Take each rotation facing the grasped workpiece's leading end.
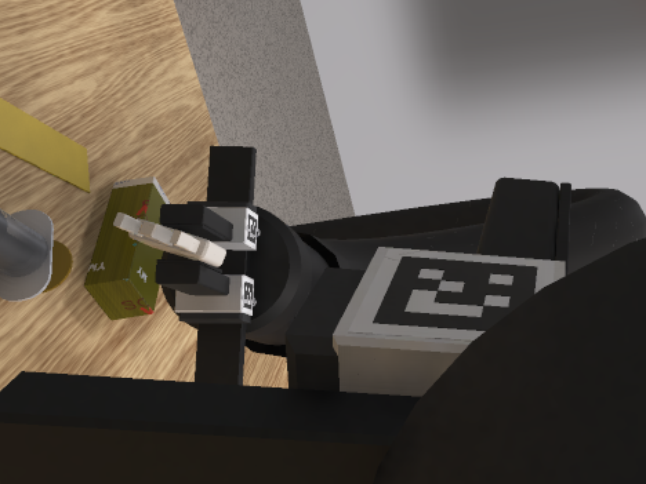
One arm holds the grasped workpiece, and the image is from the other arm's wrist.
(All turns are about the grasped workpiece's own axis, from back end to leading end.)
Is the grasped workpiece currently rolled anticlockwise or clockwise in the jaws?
Clockwise
